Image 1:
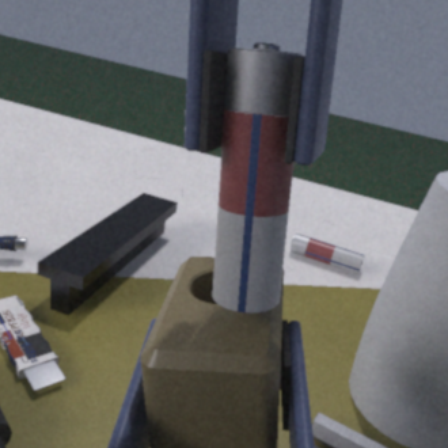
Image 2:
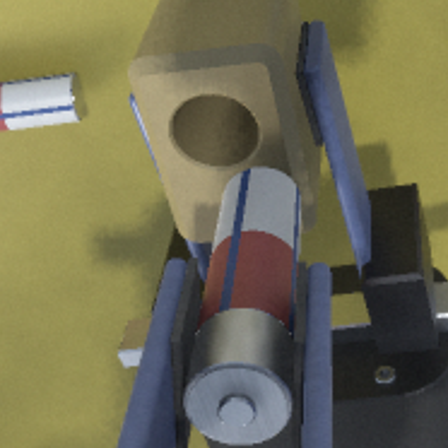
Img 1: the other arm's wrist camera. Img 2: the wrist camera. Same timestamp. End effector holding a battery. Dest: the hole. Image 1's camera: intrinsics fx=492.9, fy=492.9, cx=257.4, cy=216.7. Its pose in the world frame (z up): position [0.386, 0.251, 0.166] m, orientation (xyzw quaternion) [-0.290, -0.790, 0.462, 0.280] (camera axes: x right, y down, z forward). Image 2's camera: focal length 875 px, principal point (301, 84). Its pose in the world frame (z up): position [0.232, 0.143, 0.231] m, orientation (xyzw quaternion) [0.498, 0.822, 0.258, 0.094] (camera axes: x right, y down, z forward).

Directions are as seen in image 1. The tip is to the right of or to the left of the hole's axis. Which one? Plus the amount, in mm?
right, 5.1 mm

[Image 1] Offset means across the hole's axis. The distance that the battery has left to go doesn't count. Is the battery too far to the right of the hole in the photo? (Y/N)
Y

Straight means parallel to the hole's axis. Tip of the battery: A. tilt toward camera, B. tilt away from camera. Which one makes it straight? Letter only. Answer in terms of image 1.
B

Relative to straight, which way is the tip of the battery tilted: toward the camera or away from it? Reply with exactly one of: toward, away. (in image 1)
toward

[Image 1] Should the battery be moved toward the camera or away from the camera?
away from the camera

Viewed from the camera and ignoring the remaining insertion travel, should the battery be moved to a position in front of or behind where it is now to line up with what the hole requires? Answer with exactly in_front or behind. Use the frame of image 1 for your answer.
behind

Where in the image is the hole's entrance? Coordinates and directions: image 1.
(223, 284)

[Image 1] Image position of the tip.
(246, 298)

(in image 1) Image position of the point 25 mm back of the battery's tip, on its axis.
(255, 183)

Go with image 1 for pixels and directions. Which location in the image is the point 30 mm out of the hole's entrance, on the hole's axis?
(220, 164)

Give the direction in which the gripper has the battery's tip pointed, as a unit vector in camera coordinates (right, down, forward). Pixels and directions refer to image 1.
[-0.08, 0.96, 0.28]

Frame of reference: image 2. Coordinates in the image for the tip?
(262, 200)

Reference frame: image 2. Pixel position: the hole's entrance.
(215, 133)

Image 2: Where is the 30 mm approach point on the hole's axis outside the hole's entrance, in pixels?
(185, 249)

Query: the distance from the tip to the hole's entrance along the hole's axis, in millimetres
4.6 mm

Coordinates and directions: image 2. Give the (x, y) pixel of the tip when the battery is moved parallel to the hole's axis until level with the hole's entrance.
(264, 184)

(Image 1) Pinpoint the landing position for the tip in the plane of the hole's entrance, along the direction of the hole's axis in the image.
(246, 316)
